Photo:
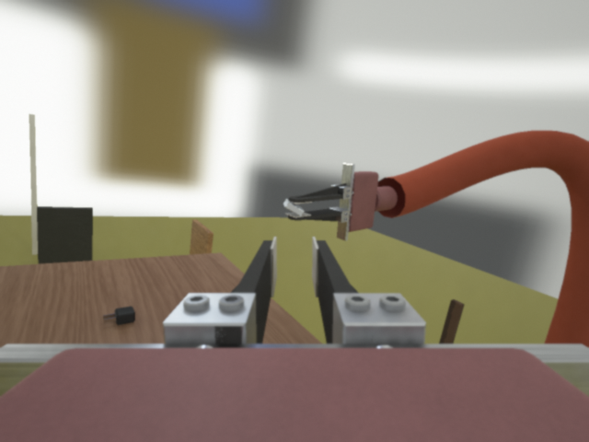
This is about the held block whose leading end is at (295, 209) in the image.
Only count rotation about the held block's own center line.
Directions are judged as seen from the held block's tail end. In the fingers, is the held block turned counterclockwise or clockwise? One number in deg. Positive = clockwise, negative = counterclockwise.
-29
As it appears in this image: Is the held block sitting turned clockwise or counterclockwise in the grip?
clockwise
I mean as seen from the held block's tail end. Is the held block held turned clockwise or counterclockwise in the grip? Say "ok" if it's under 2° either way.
counterclockwise
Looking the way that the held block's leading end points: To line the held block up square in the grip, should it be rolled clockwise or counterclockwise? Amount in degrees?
clockwise, 29°
